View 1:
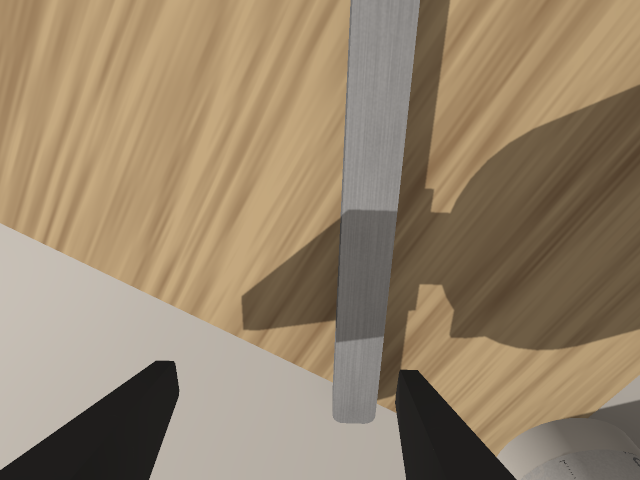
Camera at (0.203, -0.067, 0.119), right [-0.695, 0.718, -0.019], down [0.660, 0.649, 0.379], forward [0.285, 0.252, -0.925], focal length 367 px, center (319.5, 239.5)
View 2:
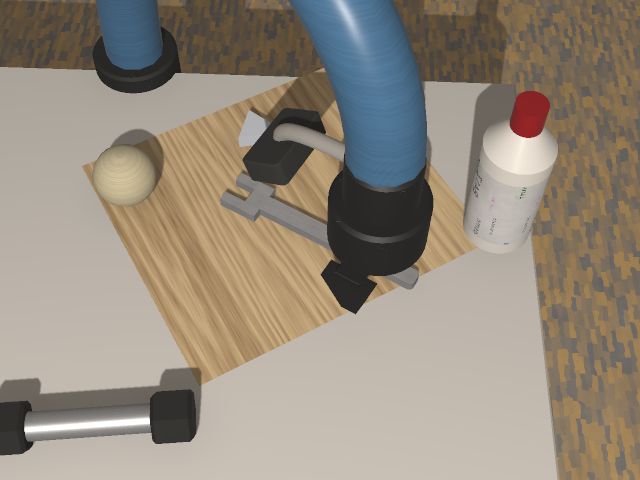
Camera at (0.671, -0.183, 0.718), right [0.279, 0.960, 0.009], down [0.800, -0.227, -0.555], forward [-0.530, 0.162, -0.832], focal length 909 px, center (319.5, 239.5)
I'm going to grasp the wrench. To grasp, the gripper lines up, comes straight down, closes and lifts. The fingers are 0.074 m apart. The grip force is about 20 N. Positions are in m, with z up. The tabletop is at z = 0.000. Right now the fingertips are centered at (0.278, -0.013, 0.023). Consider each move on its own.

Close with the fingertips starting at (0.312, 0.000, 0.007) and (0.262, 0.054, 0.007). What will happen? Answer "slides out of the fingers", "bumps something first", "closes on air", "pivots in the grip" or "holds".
pivots in the grip

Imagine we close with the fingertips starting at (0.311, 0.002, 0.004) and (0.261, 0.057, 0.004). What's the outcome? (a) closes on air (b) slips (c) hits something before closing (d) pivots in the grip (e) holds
d

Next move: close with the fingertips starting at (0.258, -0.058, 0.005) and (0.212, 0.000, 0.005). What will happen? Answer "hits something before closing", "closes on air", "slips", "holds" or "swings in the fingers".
holds

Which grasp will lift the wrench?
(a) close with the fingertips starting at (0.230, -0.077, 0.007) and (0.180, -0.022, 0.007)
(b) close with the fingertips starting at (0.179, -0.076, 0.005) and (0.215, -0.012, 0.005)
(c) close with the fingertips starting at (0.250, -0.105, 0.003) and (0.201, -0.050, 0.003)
(a)

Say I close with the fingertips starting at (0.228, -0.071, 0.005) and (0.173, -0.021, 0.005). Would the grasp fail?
No

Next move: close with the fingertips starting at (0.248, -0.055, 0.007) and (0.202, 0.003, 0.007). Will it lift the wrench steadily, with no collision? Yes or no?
Yes

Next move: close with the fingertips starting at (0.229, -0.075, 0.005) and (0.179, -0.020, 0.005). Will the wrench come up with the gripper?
Yes

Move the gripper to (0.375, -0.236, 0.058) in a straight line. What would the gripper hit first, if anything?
Nothing

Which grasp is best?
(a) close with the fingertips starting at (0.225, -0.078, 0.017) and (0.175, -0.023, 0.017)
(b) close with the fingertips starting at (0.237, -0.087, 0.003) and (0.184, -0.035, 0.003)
(b)

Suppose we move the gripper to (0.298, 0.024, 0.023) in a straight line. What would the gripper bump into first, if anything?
Nothing

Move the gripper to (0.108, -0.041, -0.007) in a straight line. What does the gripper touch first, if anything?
The wrench
